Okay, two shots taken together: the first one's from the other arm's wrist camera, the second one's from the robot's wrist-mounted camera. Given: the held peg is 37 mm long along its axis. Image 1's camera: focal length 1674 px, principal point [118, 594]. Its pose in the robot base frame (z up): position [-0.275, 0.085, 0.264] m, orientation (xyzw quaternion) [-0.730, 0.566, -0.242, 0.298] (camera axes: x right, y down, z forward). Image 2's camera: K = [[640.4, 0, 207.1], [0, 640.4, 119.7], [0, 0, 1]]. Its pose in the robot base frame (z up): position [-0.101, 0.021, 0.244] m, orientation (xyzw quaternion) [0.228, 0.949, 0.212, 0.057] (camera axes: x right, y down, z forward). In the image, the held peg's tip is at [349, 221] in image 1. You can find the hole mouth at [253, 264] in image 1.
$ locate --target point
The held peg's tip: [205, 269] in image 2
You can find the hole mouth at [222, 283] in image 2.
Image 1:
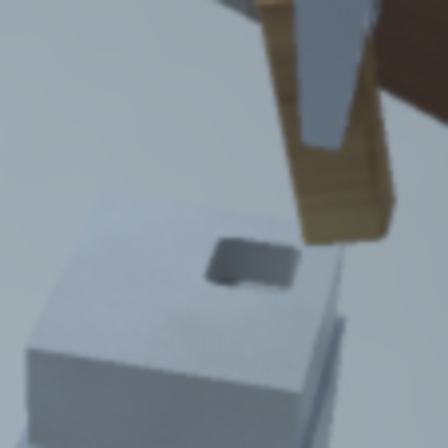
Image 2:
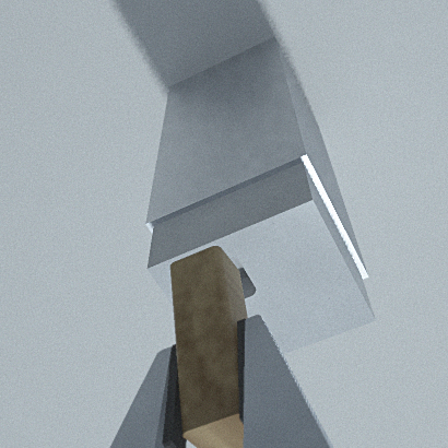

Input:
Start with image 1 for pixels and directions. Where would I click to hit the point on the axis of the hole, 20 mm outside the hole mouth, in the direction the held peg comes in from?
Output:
[263, 150]
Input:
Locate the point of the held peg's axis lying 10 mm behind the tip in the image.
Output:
[339, 160]
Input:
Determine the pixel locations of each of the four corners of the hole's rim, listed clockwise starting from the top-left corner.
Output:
[219, 235], [303, 247], [289, 295], [201, 282]
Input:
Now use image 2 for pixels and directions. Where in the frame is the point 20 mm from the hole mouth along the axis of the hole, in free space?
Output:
[223, 342]
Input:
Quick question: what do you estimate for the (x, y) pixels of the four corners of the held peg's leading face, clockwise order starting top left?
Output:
[167, 264], [218, 243], [242, 273], [193, 293]
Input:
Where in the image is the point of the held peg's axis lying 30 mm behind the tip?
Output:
[221, 397]
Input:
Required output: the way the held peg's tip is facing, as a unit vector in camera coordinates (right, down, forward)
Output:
[-0.11, -0.62, 0.77]
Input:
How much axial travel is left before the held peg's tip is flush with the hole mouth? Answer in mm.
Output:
12 mm
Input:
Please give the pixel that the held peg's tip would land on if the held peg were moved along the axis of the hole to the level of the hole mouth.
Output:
[205, 238]
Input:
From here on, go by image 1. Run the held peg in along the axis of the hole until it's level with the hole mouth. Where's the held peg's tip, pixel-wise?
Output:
[341, 287]
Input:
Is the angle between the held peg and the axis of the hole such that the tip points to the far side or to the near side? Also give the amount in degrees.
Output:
near side, 2°
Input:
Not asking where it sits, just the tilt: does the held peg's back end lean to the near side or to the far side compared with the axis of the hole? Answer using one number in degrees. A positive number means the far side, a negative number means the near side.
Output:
2
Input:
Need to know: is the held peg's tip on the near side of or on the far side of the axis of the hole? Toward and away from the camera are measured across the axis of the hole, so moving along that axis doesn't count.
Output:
near side
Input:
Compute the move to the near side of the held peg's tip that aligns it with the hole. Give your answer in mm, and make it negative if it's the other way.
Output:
-4
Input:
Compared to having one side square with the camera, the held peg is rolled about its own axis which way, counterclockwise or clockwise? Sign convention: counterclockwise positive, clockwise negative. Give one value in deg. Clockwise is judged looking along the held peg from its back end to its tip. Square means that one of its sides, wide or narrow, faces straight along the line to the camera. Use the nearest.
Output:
-13
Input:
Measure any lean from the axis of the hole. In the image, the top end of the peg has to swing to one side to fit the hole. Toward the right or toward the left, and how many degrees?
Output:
Toward the right, 15°
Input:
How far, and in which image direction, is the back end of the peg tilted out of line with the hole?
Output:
15° to the left
